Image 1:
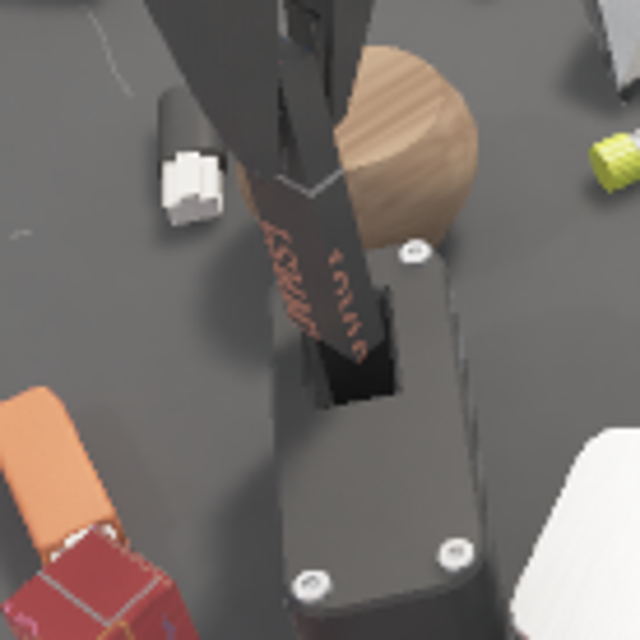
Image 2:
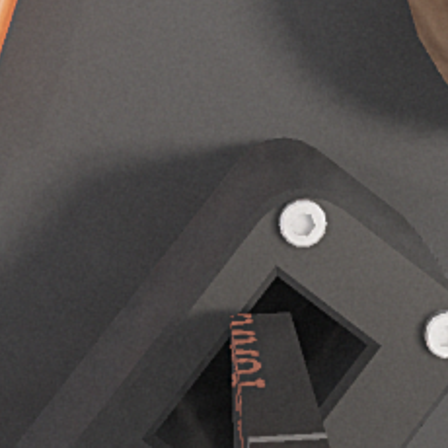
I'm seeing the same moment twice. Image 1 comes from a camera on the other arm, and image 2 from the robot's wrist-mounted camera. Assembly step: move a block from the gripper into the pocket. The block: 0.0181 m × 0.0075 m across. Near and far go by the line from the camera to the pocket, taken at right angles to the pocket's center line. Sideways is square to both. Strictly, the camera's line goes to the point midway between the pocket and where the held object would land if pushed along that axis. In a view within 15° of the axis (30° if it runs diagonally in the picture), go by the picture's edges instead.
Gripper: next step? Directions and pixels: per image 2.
Turn the block 40° clockwise, as seen from its back end. Then slide it straight in.

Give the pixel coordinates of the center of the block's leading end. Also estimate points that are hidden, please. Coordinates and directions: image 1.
[338, 332]

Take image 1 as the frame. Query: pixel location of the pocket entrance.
[349, 347]

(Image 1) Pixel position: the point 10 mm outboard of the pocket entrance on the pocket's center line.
[340, 311]

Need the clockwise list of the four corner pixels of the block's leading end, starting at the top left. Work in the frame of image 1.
[297, 322], [319, 304], [379, 341], [357, 360]

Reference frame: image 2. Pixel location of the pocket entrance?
[262, 392]

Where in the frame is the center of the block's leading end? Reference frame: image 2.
[261, 383]

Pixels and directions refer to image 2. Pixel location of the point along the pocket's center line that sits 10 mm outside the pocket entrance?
[267, 420]

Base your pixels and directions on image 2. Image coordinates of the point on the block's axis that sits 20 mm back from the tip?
[272, 440]

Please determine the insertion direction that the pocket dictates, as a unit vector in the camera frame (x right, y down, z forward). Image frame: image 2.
[-0.08, -0.01, 1.00]

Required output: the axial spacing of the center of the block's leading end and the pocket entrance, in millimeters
3.0 mm

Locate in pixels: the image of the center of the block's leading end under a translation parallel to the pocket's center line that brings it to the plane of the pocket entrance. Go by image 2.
[260, 375]

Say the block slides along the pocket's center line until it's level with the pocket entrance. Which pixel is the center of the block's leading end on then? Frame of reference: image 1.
[341, 342]

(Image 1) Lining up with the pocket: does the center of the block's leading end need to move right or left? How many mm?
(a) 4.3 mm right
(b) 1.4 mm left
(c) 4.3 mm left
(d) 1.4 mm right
d

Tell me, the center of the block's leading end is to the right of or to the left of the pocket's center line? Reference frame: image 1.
Left
